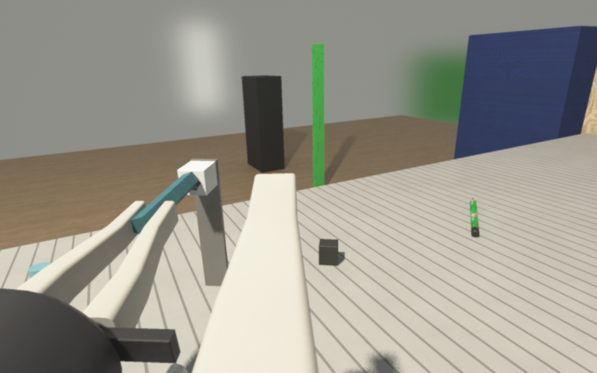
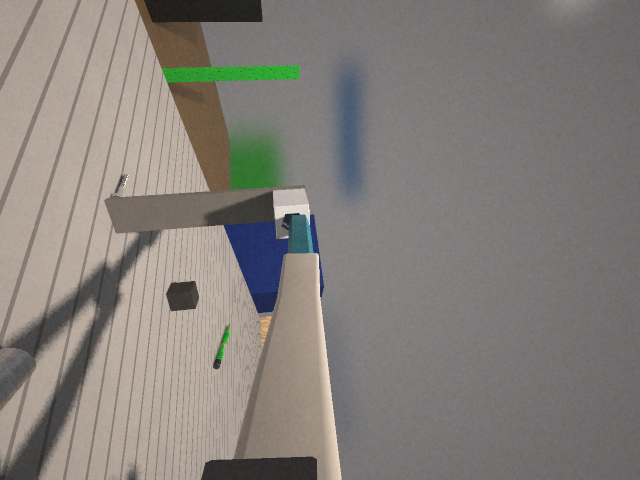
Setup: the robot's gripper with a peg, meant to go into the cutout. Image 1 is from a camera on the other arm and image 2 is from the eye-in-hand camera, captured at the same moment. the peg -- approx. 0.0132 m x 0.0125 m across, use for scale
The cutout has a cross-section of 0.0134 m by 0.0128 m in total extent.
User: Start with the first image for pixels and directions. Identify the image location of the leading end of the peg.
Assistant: (190,179)

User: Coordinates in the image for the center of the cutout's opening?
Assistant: (192,183)

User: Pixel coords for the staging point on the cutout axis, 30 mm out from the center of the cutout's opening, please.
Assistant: (176,196)

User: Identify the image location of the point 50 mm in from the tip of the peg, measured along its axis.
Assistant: (161,206)

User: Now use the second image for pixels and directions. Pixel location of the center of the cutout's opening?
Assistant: (292,222)

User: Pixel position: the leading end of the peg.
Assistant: (299,223)

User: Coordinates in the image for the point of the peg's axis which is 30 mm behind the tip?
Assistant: (300,248)

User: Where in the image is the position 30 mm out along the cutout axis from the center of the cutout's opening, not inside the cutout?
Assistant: (296,246)

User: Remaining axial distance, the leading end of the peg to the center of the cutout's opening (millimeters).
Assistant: 2 mm

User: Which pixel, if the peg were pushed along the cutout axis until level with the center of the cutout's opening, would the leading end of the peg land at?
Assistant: (298,221)

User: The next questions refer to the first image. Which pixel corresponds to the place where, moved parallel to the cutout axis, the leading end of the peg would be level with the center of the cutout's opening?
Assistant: (191,178)

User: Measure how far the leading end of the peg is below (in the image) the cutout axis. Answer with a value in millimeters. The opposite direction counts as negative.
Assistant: -4

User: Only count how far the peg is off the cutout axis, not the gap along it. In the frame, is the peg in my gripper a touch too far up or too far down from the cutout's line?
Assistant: up

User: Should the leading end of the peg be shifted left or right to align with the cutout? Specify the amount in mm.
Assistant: 0 mm

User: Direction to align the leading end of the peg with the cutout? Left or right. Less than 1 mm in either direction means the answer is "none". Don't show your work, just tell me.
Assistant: none

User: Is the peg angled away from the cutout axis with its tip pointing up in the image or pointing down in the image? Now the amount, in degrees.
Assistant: up, 3.4°
